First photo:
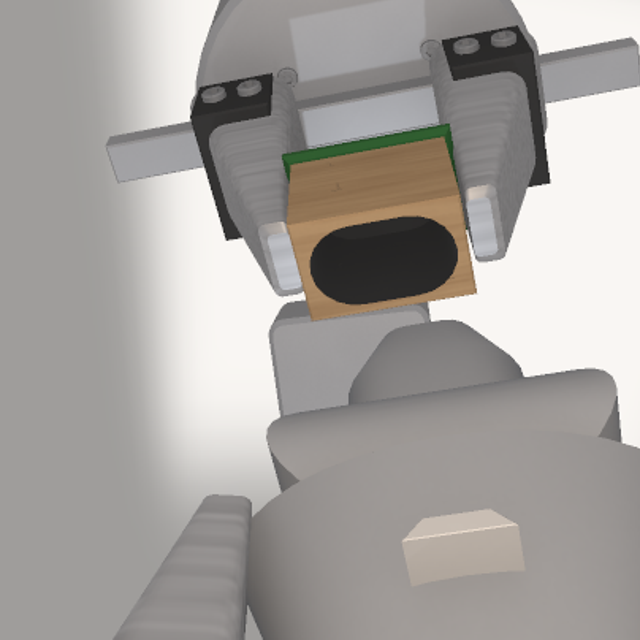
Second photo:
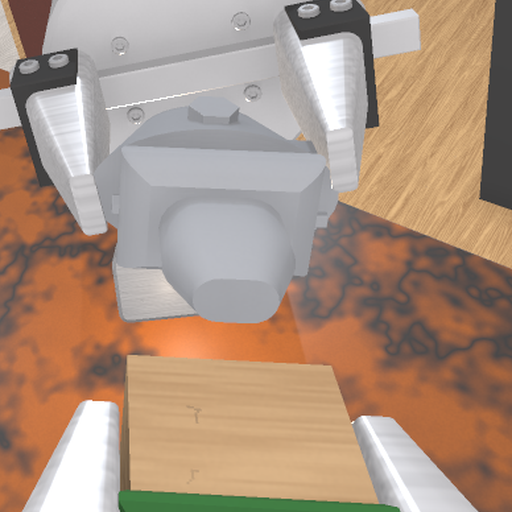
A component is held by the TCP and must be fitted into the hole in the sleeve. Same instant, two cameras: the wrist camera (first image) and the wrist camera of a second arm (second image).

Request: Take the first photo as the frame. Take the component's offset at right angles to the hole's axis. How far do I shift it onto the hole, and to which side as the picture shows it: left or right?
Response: 5.2 mm to the left
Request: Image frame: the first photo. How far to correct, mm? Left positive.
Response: 5.2 mm
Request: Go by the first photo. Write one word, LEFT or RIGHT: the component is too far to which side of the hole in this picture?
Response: RIGHT
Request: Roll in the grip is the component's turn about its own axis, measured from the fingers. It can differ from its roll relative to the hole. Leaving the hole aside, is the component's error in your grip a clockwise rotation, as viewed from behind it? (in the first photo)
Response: No
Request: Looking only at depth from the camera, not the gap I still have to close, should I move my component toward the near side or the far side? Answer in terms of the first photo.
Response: Toward the near side.
